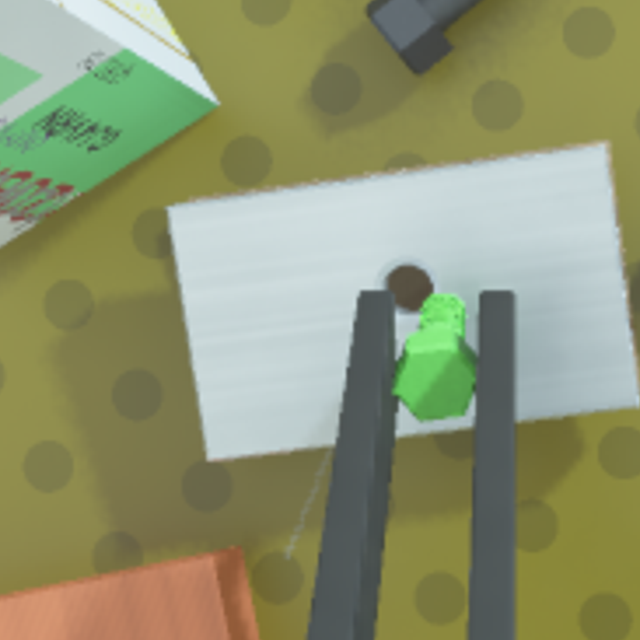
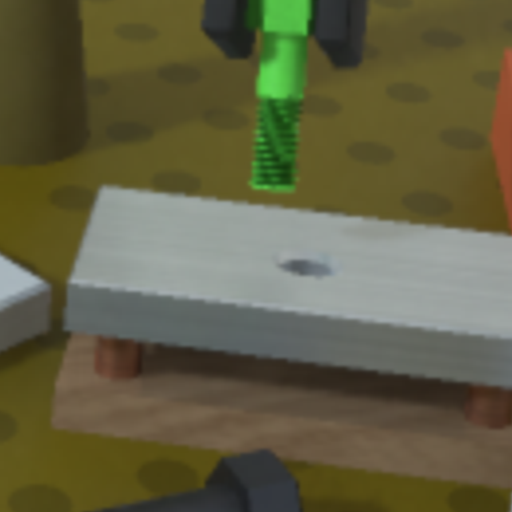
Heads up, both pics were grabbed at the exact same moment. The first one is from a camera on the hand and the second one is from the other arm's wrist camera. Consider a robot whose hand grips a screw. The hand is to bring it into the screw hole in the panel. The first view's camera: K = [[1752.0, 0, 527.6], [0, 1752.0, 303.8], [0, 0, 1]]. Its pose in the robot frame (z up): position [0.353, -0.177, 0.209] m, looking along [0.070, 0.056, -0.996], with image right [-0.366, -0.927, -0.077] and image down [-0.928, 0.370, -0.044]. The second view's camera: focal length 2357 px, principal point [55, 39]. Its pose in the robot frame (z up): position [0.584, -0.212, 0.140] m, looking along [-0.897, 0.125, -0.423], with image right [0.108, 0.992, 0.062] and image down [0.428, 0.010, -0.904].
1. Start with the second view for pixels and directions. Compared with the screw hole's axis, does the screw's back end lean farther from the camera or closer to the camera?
farther
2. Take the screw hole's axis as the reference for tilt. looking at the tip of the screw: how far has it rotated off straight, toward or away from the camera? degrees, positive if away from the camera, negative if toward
-12°
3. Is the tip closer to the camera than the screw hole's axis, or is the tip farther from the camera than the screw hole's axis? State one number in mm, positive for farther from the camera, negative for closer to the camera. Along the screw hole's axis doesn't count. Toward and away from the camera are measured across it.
2.4
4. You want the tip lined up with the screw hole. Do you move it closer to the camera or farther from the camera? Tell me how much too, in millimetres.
closer, 2.4 mm
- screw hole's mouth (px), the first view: [406, 290]
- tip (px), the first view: [443, 313]
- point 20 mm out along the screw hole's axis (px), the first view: [381, 310]
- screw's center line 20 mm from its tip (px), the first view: [436, 379]
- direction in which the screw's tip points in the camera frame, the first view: [-0.01, -0.31, 0.95]
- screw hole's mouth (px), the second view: [308, 262]
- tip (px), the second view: [273, 187]
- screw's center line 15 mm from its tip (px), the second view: [284, 47]
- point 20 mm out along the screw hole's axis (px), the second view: [329, 83]
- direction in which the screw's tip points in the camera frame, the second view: [-0.07, 1.00, 0.06]
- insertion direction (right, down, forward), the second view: [-0.08, 0.96, 0.28]
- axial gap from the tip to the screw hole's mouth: 7.1 mm
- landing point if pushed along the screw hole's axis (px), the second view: [265, 249]
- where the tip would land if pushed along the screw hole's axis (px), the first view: [450, 306]
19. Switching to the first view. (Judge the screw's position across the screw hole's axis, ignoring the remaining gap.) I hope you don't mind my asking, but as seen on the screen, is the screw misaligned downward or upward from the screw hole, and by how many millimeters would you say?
Downward, 1.8 mm
